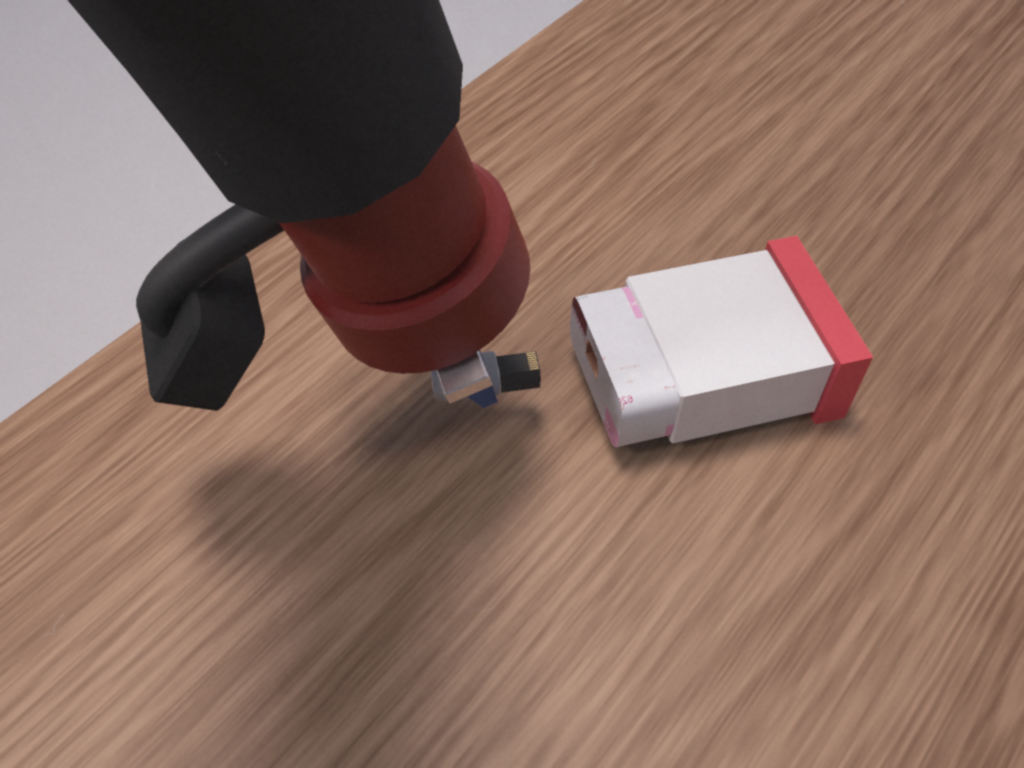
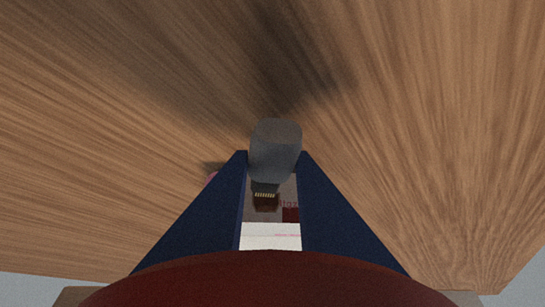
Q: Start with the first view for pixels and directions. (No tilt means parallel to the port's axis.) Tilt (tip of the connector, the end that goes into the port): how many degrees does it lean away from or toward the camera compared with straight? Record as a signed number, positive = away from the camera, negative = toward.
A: -4°
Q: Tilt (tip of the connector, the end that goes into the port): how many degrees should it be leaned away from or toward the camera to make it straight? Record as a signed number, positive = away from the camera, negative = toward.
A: 4°
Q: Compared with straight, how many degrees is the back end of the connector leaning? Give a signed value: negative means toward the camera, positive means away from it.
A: +4°
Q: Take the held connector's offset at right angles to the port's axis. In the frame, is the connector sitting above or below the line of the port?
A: Above
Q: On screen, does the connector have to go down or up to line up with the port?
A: Down
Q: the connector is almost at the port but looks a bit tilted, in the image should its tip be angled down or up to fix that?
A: its tip should be angled up.
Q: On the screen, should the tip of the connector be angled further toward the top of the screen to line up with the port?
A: Yes
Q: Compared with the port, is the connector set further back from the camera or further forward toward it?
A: Further forward
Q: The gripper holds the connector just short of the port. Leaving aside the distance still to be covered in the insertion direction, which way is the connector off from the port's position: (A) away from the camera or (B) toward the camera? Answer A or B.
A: B
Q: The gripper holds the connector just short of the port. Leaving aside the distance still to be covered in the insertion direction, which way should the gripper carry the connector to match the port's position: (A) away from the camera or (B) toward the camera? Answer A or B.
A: A
